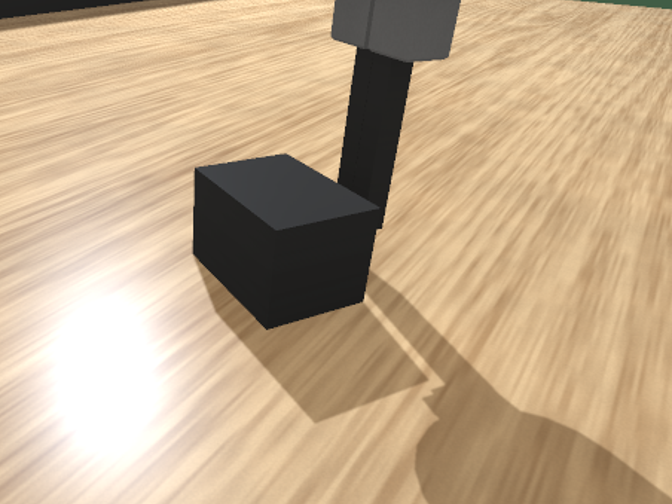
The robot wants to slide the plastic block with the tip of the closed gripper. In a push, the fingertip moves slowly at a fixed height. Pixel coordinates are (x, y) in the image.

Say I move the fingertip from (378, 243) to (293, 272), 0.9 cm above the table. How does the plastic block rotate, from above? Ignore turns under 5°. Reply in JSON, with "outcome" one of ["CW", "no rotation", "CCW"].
{"outcome": "CW"}
